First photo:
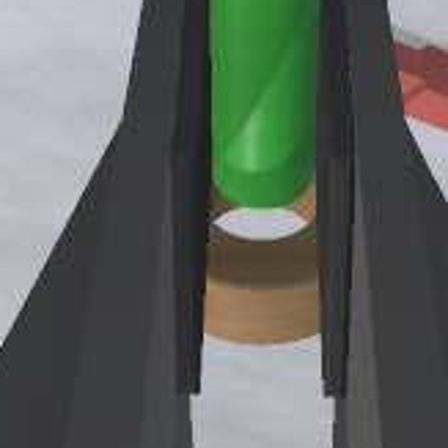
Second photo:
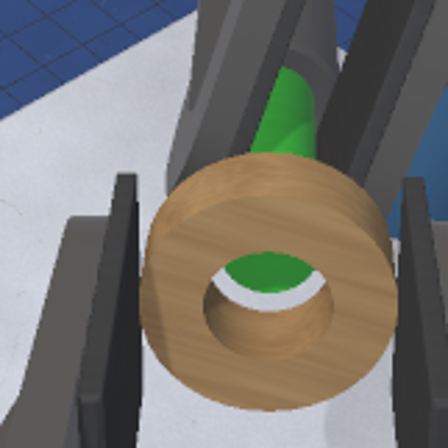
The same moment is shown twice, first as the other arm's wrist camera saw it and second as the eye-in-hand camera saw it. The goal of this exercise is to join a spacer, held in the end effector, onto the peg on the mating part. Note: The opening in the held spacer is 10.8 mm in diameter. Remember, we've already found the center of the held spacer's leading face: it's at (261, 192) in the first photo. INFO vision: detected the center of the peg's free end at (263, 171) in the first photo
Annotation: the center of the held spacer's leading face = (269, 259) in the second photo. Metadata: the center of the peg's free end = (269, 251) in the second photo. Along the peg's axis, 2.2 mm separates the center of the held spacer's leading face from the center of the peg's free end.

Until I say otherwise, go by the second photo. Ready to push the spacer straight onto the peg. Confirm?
Yes. It's lined up and straight, so push it straight on.
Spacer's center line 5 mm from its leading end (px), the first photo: (260, 230)
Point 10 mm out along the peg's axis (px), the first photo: (262, 246)
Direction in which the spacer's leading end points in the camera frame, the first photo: [-0.01, -0.79, -0.62]
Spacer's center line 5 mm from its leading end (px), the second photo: (268, 290)
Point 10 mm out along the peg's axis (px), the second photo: (268, 314)
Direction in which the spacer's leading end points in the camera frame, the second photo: [0.01, -0.47, 0.88]
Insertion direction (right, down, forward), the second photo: [0.01, -0.47, 0.88]
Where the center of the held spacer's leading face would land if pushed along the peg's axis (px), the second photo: (269, 245)
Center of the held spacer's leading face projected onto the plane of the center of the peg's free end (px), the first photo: (261, 175)
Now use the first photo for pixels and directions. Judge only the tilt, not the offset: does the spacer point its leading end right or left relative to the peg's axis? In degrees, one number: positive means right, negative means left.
0.0
